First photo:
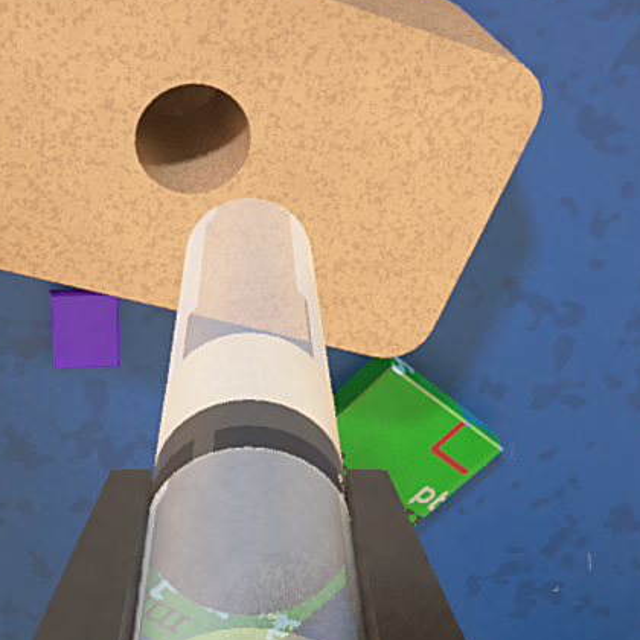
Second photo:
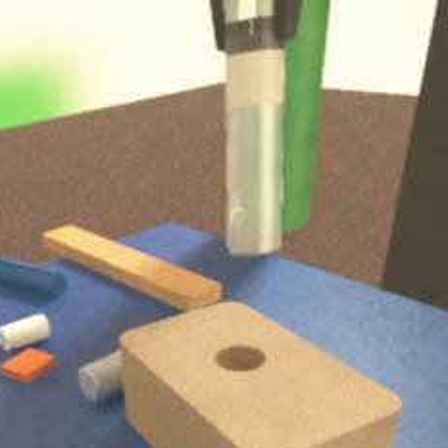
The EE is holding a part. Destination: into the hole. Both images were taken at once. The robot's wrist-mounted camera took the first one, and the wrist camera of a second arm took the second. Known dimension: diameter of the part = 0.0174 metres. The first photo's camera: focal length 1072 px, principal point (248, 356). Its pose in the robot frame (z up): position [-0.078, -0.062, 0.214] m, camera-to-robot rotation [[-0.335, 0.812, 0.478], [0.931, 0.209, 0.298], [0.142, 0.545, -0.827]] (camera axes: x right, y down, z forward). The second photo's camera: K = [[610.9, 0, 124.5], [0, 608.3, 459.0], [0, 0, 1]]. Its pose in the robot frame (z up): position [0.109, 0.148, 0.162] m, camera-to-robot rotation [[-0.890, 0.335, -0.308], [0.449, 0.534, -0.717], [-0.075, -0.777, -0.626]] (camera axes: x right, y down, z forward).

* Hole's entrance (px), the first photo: (193, 140)
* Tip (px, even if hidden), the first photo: (248, 255)
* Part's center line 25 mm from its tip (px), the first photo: (248, 332)
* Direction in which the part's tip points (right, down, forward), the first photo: [0.00, -0.45, 0.89]
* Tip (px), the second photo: (254, 251)
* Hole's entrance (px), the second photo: (240, 358)
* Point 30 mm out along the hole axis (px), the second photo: (243, 284)
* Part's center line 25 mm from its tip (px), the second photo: (254, 171)
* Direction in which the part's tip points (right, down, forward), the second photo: [0.10, 0.88, 0.47]
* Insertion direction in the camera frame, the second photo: [0.08, 0.78, 0.63]
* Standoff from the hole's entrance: 43 mm
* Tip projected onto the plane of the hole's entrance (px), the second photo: (247, 360)
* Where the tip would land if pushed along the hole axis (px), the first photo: (213, 139)
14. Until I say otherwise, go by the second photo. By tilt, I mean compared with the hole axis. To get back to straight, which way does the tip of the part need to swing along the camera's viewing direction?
Away from the camera
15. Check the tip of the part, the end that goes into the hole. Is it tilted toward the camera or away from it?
Toward the camera
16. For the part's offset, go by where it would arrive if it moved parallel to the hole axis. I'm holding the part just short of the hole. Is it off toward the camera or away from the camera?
It's off toward the camera.
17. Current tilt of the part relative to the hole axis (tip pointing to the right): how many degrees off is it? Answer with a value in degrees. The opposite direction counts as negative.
3
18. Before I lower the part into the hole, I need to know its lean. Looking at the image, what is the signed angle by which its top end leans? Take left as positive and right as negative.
3°
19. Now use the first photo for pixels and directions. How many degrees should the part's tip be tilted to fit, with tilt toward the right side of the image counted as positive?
-6°
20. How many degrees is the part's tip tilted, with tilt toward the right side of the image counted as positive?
6°
